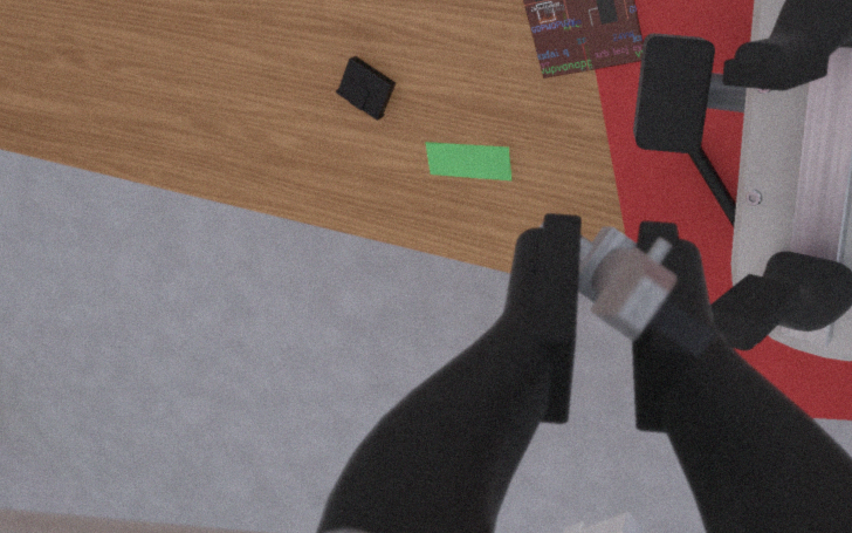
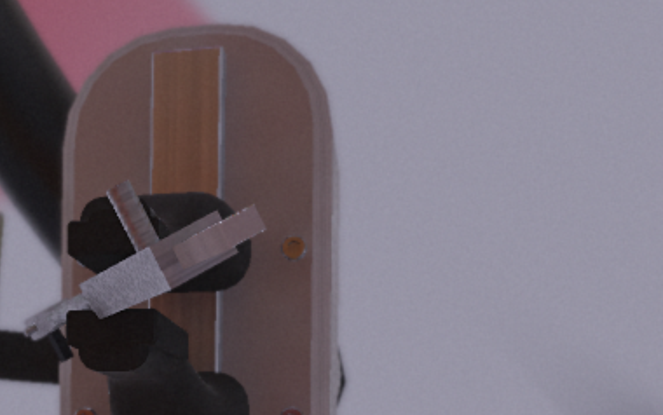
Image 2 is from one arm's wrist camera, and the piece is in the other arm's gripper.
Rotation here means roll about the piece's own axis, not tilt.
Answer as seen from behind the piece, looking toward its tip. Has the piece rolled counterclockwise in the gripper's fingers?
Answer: No
